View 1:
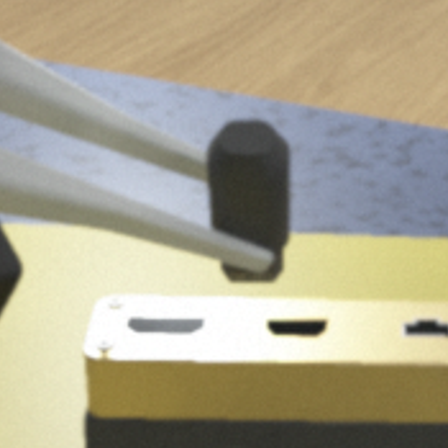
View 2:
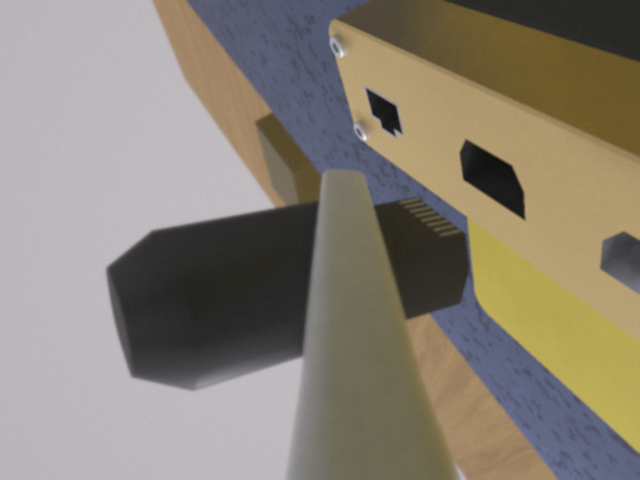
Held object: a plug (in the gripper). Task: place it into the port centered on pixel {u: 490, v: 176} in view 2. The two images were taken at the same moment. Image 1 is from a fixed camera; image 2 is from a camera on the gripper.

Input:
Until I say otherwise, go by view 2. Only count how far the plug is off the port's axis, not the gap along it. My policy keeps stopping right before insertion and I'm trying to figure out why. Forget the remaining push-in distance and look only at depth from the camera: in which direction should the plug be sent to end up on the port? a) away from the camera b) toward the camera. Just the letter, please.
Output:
a
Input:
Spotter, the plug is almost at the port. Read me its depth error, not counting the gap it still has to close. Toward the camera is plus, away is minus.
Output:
+11.4 mm
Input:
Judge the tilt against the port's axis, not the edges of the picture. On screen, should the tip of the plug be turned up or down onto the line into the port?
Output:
up
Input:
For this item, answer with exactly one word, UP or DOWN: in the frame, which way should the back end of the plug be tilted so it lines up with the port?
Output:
DOWN
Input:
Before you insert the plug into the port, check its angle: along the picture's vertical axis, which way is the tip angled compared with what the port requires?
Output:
Down
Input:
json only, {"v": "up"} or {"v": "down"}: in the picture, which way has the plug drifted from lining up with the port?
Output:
{"v": "down"}
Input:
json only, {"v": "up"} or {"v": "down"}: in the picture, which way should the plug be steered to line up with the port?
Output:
{"v": "up"}
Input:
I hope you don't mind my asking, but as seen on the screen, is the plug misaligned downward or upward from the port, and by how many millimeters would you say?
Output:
Downward, 4.5 mm
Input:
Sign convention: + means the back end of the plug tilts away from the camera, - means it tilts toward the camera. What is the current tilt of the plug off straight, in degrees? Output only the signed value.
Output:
-18
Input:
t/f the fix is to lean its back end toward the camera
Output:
false
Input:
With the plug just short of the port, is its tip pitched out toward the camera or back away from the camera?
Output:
Back away from the camera
